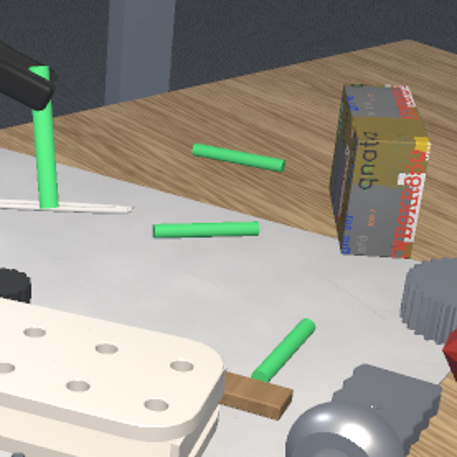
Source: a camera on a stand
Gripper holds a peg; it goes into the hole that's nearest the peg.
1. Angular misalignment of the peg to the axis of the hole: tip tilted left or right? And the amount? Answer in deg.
right, 5.9°
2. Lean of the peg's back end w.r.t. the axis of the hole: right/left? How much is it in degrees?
left, 5.9°
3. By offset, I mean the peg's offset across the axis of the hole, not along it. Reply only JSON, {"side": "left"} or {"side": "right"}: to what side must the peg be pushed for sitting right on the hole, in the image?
{"side": "left"}
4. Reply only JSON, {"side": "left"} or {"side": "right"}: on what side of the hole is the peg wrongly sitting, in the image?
{"side": "right"}
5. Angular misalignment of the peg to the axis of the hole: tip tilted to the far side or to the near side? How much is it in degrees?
near side, 18.8°
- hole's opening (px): x=34, y=331
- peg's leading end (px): x=49, y=207
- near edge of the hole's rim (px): x=34, y=337
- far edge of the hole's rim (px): x=35, y=326
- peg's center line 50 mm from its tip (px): x=38, y=66
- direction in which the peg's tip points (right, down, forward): [0.09, 0.98, 0.17]
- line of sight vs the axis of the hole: 60.5°
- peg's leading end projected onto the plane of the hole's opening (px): x=45, y=332
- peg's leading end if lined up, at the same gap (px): x=37, y=207
